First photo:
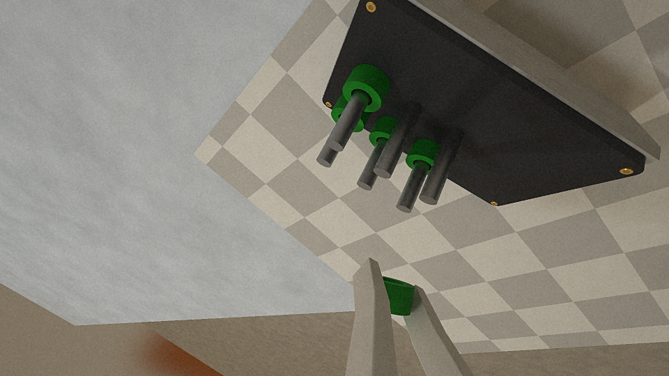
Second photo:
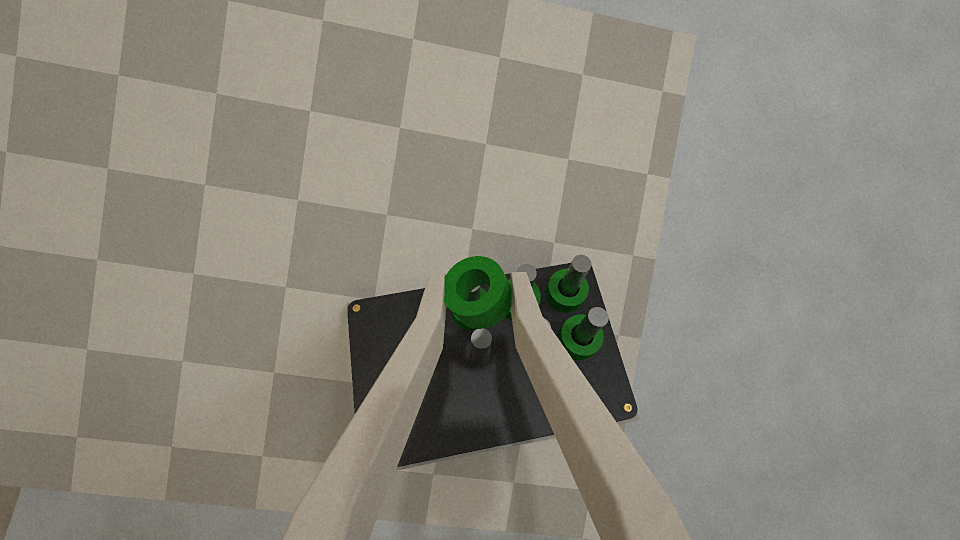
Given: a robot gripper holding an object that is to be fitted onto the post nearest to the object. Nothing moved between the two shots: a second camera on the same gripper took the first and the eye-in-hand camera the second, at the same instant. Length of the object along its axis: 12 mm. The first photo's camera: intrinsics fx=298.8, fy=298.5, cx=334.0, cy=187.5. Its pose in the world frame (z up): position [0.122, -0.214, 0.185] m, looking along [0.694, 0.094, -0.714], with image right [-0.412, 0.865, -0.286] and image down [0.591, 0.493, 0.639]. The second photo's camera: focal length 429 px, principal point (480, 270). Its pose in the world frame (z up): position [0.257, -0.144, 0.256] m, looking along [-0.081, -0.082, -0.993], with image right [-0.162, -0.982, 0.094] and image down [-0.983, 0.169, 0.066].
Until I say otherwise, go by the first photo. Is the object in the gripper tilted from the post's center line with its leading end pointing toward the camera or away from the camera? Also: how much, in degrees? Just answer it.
toward, 14 degrees
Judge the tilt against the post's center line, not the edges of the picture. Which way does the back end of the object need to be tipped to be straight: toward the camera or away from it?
The back end needs to be tipped toward the camera.
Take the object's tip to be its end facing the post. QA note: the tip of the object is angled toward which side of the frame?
Left
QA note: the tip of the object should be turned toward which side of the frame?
Right
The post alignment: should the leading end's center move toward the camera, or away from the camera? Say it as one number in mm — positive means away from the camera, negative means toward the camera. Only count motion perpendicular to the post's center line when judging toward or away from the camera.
-2
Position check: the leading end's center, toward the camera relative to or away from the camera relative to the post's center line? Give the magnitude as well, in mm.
away, 2 mm
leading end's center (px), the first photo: (391, 280)
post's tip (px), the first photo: (427, 200)
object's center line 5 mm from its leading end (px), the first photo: (389, 291)
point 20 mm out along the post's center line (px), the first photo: (413, 235)
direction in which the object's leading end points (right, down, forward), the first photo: [0.22, -0.97, 0.13]
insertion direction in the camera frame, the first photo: [0.44, -0.84, 0.31]
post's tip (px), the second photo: (481, 338)
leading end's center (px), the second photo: (483, 299)
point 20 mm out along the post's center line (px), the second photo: (482, 326)
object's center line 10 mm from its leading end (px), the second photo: (474, 287)
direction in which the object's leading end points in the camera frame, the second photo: [0.29, 0.46, 0.84]
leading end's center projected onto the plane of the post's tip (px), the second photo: (481, 332)
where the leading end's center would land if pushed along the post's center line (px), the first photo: (424, 200)
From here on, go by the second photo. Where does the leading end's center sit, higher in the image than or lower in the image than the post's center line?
higher
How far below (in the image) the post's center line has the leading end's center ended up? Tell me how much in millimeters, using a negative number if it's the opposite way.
-3
